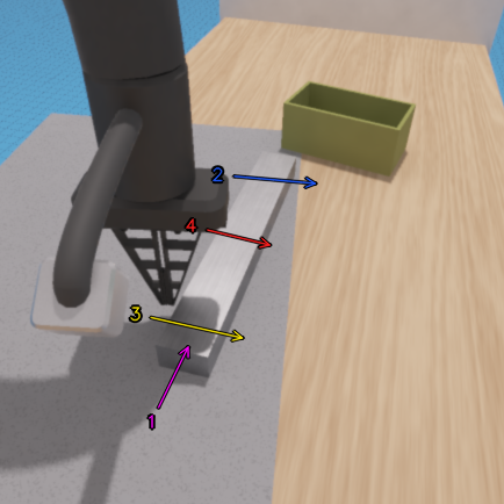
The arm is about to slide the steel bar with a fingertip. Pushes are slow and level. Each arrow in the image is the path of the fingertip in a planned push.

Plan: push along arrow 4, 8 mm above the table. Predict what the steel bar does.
It slides, and turns clockwise by about 20° (seen from above).
